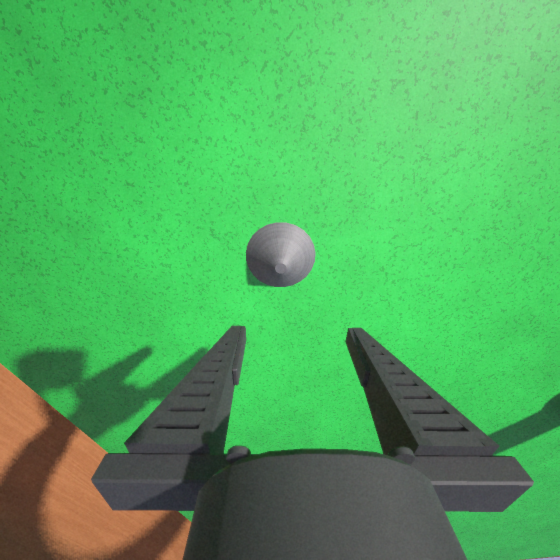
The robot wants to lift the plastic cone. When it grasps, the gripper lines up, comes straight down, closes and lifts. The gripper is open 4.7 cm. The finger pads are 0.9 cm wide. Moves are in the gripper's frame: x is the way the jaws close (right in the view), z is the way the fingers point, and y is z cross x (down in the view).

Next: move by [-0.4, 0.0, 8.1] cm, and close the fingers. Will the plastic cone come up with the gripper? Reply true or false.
false

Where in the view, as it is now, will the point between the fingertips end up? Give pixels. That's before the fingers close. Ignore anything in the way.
[283, 264]

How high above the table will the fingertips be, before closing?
1.4 cm

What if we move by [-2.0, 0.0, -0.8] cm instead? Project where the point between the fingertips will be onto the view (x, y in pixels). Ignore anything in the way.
[251, 345]

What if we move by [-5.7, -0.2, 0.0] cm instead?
[172, 327]

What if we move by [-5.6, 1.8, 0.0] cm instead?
[182, 360]

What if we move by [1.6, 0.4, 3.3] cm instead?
[319, 301]

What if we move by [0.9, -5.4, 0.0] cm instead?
[330, 218]

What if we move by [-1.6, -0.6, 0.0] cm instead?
[261, 323]

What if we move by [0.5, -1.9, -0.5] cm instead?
[312, 306]

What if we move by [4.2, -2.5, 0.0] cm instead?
[398, 289]
